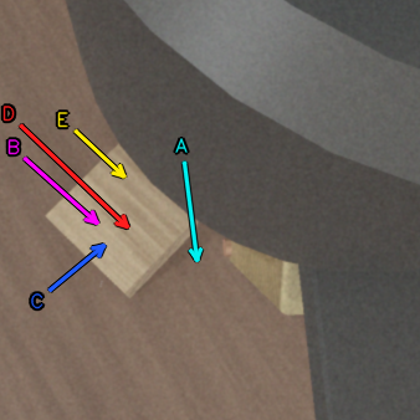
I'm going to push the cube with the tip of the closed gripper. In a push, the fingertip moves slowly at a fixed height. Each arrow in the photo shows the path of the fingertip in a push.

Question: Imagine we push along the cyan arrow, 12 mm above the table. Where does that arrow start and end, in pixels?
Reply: From (184, 162) to (197, 259)

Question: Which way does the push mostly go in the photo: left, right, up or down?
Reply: down

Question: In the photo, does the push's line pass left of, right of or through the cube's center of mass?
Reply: Right of it

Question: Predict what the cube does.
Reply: It slides, and turns clockwise by about 25° (seen from above).
